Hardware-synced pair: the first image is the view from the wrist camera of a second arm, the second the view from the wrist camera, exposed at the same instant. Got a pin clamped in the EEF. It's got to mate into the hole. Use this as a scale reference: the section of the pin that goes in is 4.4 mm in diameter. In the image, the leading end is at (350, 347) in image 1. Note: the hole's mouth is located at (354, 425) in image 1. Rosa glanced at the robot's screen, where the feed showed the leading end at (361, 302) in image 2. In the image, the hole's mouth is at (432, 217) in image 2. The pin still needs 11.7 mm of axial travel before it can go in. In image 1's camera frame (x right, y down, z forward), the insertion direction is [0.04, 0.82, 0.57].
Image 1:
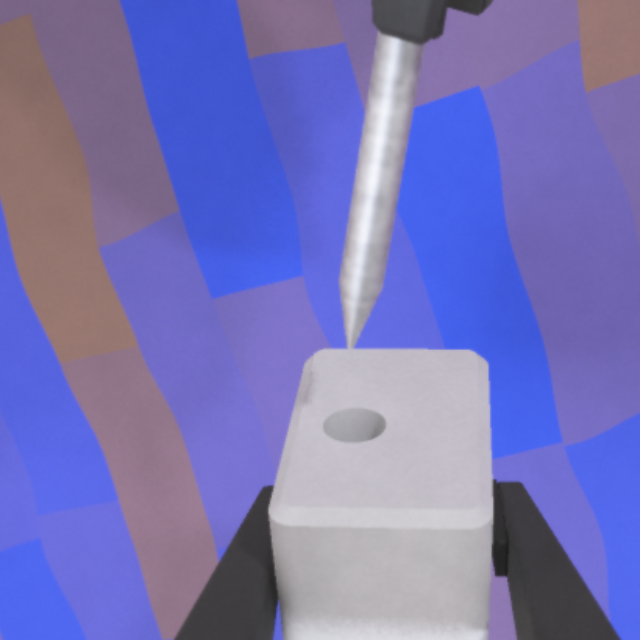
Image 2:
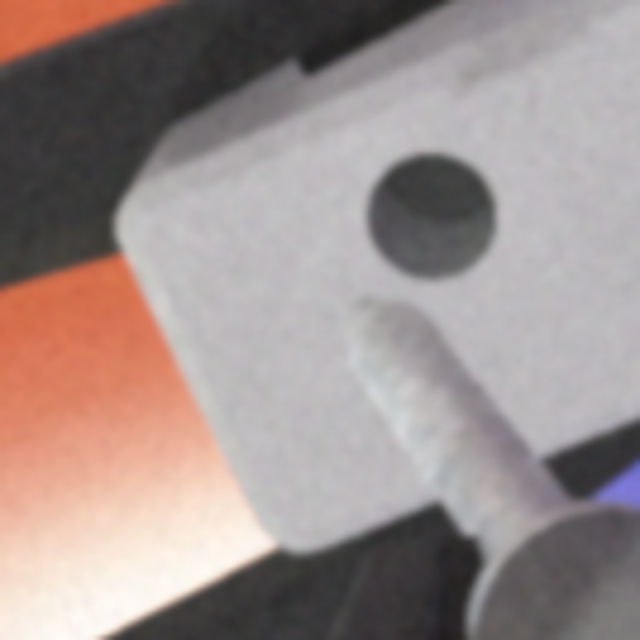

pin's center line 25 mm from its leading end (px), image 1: (392, 91)
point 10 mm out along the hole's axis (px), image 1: (350, 345)
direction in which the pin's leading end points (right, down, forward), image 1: [-0.16, 0.91, 0.37]
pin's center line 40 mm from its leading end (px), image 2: (590, 618)
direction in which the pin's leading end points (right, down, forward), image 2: [-0.28, -0.34, 0.90]
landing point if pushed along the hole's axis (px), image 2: (375, 247)
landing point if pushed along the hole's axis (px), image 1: (355, 442)
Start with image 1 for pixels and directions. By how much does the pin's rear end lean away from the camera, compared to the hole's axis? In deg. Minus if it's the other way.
13
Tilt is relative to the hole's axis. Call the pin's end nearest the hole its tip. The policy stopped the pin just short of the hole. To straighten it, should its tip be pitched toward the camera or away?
Its tip should be pitched away from the camera.
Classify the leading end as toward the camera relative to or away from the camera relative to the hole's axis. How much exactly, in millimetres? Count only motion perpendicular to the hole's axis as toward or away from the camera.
toward, 3.5 mm
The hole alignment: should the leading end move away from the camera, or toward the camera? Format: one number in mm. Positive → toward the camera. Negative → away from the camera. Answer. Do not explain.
-3.5
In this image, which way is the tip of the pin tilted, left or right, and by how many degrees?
Left, 12 degrees
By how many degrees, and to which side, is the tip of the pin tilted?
12° to the left
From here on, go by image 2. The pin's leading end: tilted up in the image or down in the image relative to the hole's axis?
up
